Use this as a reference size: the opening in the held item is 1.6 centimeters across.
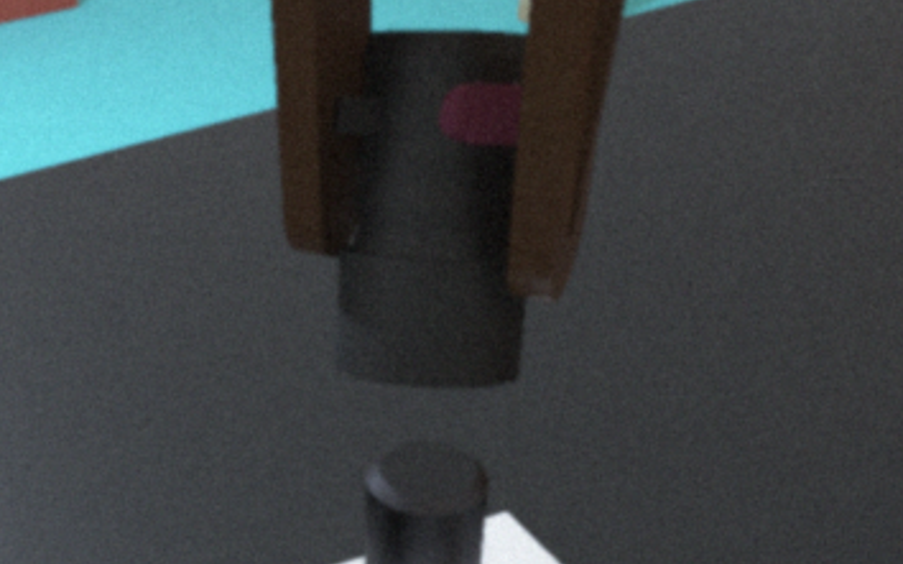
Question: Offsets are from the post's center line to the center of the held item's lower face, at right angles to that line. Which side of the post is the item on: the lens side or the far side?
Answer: the lens side

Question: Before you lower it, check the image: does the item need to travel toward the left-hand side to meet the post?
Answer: No

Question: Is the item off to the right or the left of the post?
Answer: It's off to the left.

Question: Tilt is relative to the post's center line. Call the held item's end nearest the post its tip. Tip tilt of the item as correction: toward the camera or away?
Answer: As correction, the tip should be tilted 21.5° away from the camera.

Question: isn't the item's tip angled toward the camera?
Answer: yes

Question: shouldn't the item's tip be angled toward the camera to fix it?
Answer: no
